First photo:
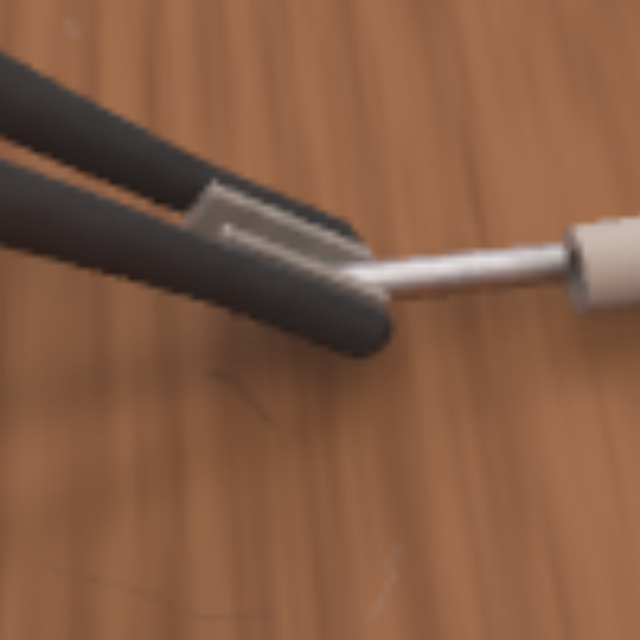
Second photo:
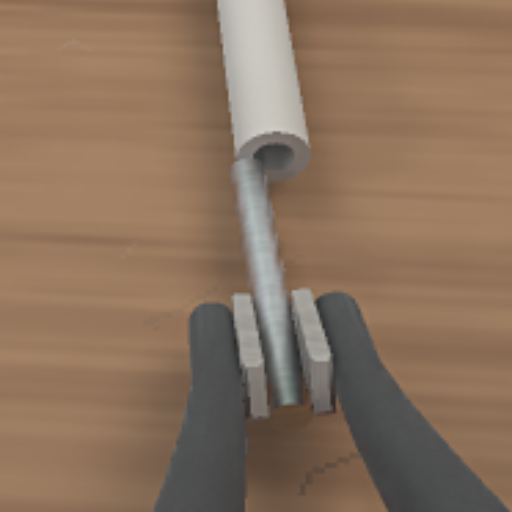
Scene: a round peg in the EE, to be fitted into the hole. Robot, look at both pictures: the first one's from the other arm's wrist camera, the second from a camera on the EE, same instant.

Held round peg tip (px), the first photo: (560, 263)
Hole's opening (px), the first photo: (574, 270)
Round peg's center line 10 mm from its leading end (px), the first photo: (463, 273)
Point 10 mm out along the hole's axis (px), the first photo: (474, 286)
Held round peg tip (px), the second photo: (247, 171)
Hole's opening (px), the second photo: (273, 157)
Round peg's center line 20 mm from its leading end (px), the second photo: (272, 310)
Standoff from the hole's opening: 0.4 mm
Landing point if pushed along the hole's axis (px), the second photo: (247, 168)
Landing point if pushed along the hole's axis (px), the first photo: (564, 263)

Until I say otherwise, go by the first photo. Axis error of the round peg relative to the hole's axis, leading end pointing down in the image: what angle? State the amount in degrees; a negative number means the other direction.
3

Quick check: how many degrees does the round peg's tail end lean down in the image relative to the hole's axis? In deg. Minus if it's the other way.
-3

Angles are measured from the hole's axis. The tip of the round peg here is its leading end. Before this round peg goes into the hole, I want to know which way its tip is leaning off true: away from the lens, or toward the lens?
Away from the lens

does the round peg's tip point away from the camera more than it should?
yes

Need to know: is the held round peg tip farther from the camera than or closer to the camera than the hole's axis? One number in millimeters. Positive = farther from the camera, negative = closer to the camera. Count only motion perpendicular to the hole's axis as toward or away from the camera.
3.3

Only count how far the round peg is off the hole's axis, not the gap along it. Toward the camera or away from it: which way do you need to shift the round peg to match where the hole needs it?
Toward

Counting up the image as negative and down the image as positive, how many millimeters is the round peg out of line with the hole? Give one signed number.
-0.9 mm

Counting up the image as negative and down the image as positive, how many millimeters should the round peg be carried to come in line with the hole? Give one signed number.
+0.9 mm
